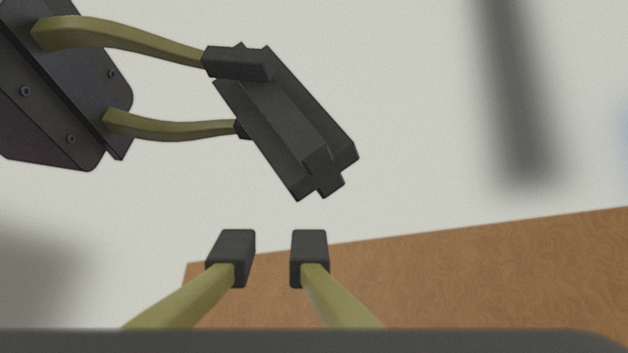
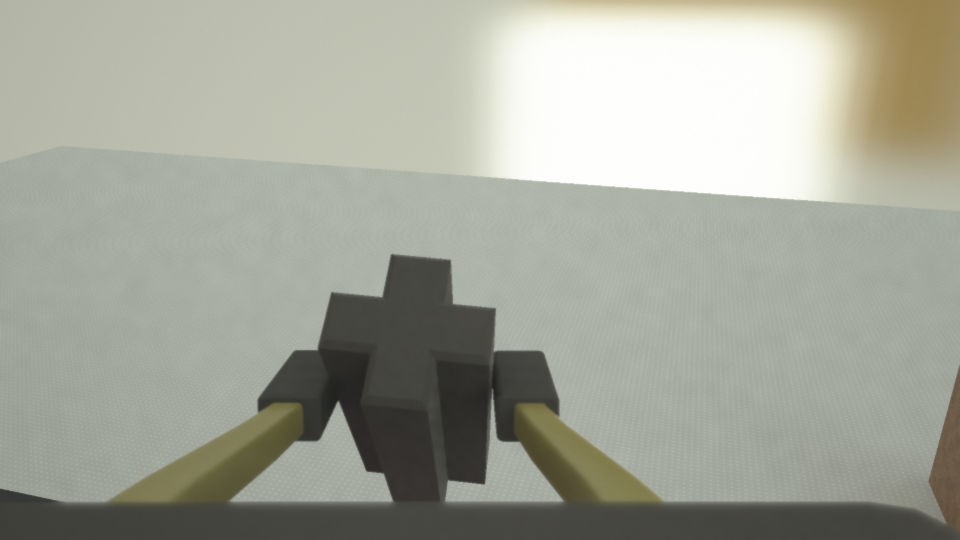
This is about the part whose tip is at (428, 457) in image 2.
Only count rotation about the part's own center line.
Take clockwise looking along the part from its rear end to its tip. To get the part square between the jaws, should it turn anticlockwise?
yes
